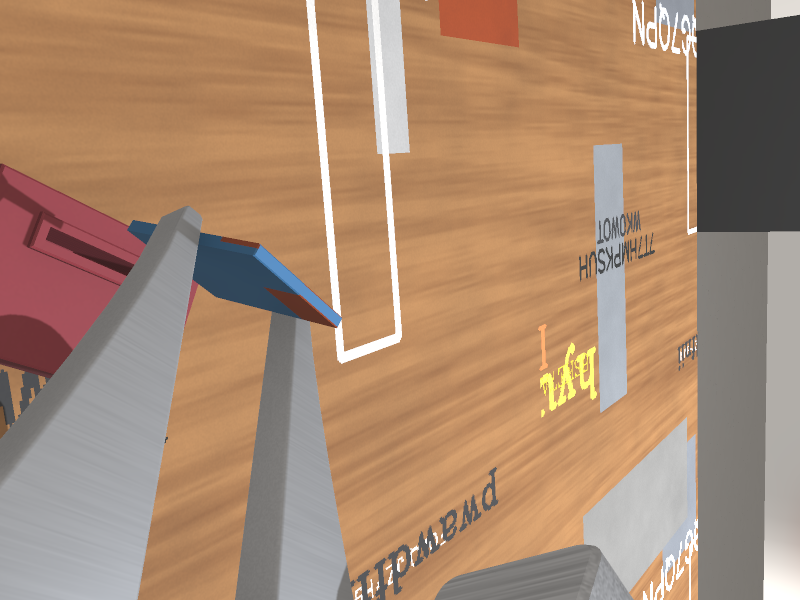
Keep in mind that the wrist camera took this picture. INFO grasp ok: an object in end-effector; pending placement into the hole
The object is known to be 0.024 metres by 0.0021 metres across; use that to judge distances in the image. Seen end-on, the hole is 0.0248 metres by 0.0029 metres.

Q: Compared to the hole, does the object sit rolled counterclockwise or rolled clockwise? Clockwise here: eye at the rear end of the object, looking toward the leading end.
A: Clockwise
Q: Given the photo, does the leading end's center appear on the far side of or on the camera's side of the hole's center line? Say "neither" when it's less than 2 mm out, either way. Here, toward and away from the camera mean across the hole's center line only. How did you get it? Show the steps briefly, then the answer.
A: Leading end at (176, 260), hole at (103, 258)
Gap along the axis ≈ 23.4 mm
Pushed straight in, it lands at (104, 258)
Its miss has a component of 0.6 px away from the camera
Scale that way ≈ 4.52 px/mm
Offset = 0.6 / 4.52 = 0.1 mm
=> neither
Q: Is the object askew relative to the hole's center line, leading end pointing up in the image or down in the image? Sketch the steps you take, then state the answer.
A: Leading end at (176, 260)
30 mm back along its center line: (292, 287)
If it were straight, that would be at (293, 264)
The difference has a component of 22.8 px down in the image
At about 6.25 px/mm, that's 22.8 / 6.25 = 3.6 mm
Its rear end leans asin(3.6 / 30) = 7° that way, so its leading end points up in the image
=> Up
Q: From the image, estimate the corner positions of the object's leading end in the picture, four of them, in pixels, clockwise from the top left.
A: (132, 219), (220, 287), (215, 297), (126, 229)
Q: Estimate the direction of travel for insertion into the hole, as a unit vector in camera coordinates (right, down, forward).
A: [-0.80, -0.05, 0.60]
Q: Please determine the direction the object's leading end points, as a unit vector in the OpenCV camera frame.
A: [-0.79, -0.17, 0.59]
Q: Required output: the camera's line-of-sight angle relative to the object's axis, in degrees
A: 38°
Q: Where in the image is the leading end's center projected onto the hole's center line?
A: (175, 260)
